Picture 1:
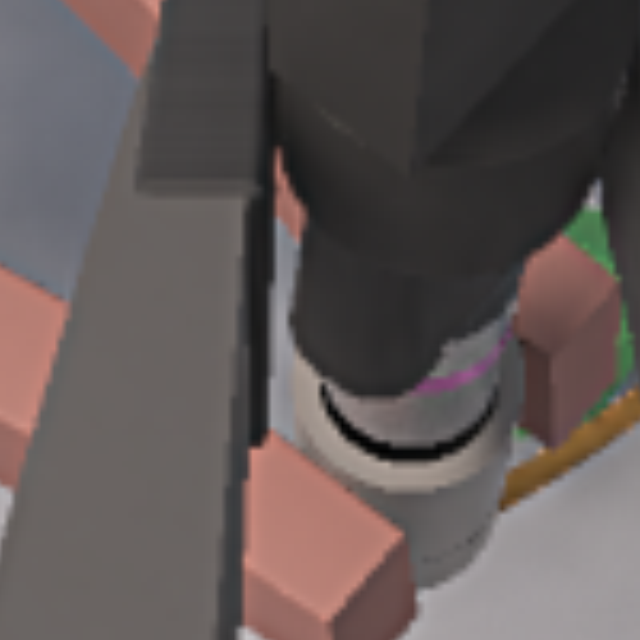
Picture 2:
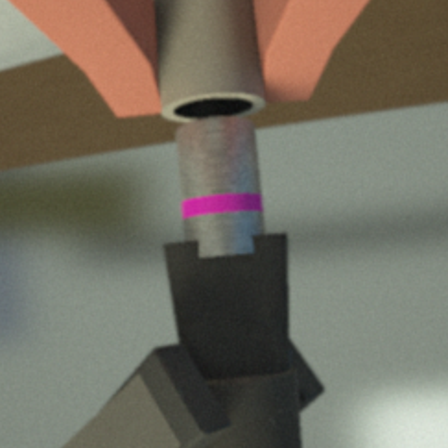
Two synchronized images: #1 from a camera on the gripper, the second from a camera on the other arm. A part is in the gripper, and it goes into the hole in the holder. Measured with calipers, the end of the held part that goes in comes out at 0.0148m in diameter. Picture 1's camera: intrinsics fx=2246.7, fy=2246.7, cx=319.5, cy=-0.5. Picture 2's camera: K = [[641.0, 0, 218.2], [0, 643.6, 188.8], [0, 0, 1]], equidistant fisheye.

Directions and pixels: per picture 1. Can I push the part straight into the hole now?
Yes. It's lined up and straight, so slide it straight in.
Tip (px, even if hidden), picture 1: (410, 361)
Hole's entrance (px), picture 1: (408, 376)
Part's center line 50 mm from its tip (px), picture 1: (444, 91)
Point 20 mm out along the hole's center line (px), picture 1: (418, 286)
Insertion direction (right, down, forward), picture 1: [0.00, 0.49, 0.87]
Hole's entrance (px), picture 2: (213, 108)
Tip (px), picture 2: (215, 126)
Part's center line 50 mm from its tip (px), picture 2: (239, 397)
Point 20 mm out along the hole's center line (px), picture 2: (223, 215)
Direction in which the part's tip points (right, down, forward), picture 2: [-0.09, -0.99, 0.13]
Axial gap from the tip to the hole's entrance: 3.4 mm
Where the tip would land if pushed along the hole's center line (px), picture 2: (213, 108)
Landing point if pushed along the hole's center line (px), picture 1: (408, 376)
